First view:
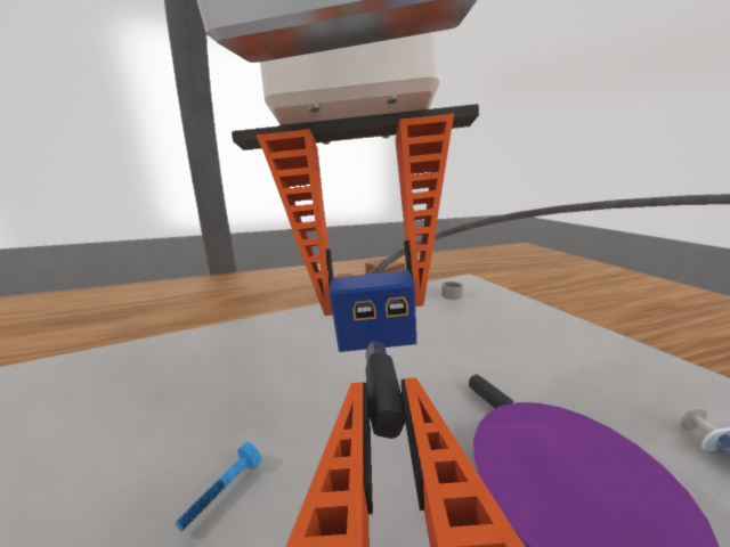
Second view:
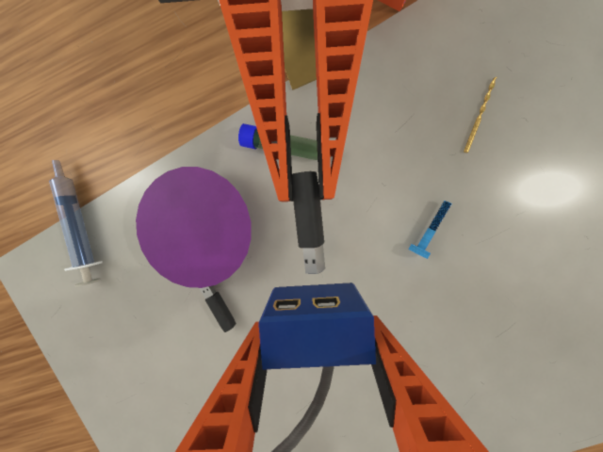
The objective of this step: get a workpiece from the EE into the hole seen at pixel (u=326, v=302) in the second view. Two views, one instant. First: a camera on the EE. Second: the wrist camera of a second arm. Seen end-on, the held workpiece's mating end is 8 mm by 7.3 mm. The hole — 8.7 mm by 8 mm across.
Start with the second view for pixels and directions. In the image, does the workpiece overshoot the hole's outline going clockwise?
Yes.
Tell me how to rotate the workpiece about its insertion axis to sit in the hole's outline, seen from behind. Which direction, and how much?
Counterclockwise, 23 degrees
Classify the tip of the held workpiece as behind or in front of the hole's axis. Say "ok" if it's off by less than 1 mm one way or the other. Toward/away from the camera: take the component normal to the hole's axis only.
behind
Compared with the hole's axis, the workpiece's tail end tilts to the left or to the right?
left
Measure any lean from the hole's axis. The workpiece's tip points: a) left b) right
b
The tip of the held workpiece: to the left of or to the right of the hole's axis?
left
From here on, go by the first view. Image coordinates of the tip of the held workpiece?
[376, 348]
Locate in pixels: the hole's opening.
[364, 310]
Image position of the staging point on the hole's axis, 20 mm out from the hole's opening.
[365, 333]
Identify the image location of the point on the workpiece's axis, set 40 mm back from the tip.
[387, 415]
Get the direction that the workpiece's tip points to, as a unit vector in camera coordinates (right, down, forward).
[-0.06, -0.30, 0.95]
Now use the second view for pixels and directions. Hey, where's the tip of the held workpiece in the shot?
[314, 271]
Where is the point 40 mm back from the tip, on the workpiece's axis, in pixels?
[304, 181]
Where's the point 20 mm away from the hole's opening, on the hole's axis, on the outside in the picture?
[322, 250]
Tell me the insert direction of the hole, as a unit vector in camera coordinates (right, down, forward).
[0.07, 0.99, 0.08]
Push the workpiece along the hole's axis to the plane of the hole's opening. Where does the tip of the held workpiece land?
[315, 288]
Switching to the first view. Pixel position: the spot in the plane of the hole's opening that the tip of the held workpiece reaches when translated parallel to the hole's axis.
[375, 338]
